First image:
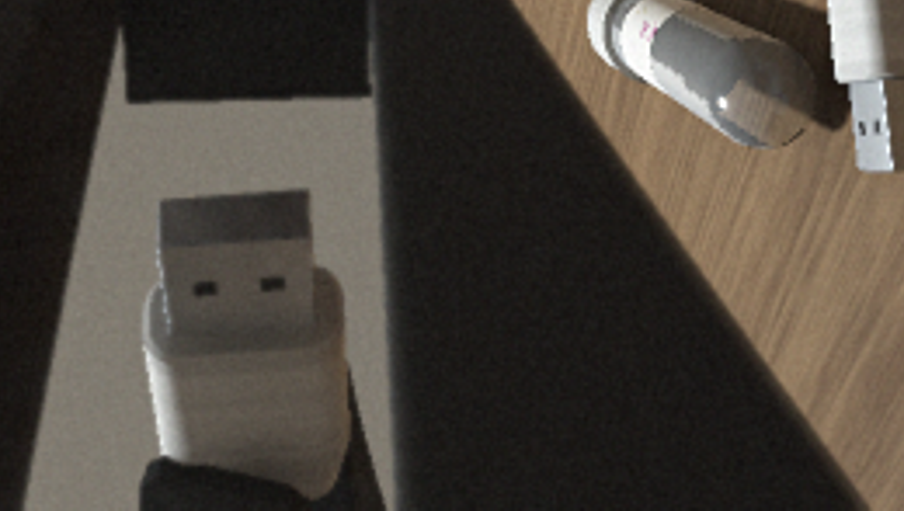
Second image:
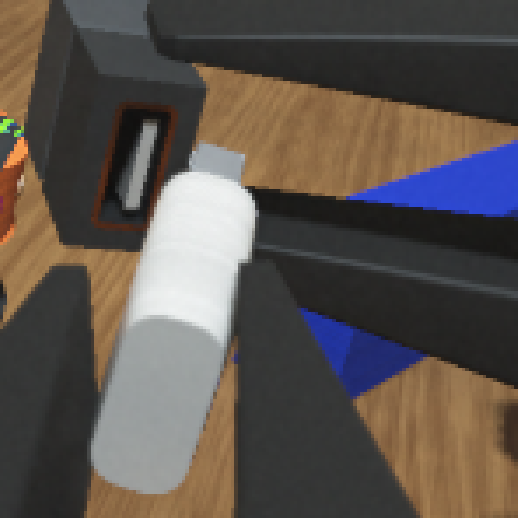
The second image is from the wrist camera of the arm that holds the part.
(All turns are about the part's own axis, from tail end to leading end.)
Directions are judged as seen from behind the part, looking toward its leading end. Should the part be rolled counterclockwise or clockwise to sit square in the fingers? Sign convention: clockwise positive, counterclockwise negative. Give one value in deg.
-18
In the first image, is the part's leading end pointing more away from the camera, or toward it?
Toward
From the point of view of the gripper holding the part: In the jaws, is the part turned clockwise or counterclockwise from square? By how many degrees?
18° clockwise
